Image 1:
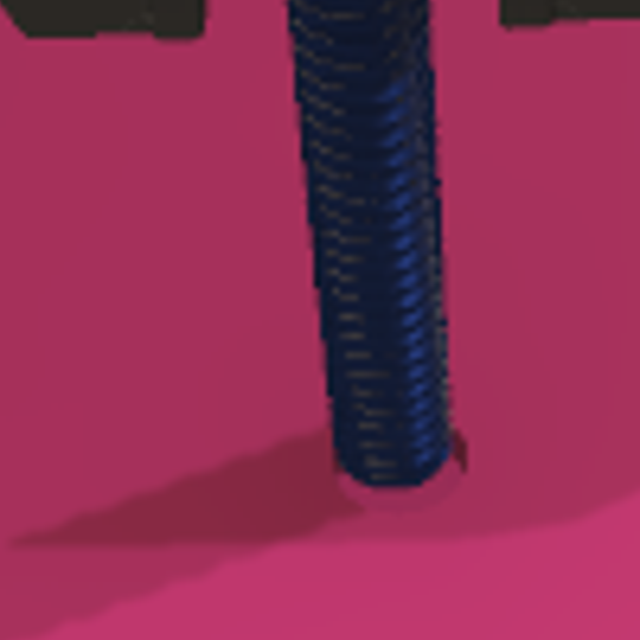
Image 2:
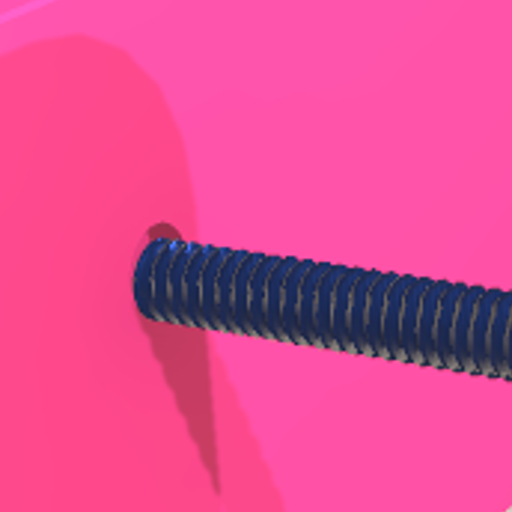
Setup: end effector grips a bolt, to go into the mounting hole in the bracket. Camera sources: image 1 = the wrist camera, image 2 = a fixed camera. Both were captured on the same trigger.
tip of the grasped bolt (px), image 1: [393, 447]
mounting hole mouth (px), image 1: [400, 459]
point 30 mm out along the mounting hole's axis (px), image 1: [366, 5]
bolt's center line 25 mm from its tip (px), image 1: [364, 81]
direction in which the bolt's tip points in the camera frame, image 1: [0.02, 0.76, 0.65]
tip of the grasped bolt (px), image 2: [155, 278]
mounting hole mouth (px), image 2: [158, 270]
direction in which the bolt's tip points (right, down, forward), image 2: [-0.83, -0.14, 0.53]
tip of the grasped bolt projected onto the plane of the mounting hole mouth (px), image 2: [153, 278]
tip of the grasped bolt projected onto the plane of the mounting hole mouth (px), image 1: [393, 449]
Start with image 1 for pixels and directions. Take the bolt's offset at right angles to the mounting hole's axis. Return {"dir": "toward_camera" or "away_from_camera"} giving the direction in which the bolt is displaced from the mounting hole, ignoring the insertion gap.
{"dir": "away_from_camera"}
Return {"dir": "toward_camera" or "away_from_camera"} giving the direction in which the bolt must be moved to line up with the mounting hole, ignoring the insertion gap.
{"dir": "toward_camera"}
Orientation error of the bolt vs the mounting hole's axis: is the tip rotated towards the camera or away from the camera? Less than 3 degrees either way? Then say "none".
none
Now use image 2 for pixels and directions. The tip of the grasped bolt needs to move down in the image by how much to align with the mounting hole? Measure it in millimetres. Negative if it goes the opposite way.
-0.6
